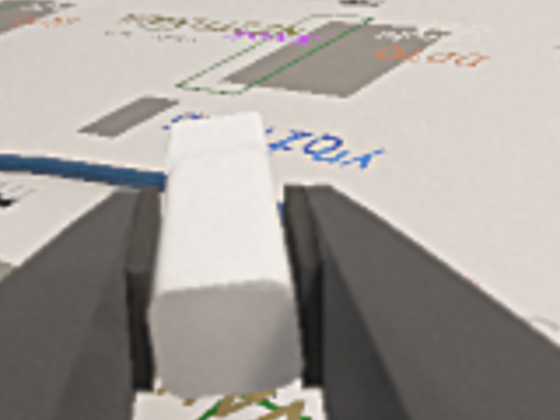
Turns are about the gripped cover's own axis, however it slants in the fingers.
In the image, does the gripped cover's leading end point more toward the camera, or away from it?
Away
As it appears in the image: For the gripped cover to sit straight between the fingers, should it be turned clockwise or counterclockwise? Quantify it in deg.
Clockwise, 6 degrees
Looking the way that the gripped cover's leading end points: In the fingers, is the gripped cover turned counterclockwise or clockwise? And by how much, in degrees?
Counterclockwise, 6 degrees
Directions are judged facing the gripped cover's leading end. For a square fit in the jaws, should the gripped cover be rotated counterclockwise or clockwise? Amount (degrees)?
Counterclockwise, 6 degrees
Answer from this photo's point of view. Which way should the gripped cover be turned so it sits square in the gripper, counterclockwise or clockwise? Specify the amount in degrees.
Clockwise, 6 degrees
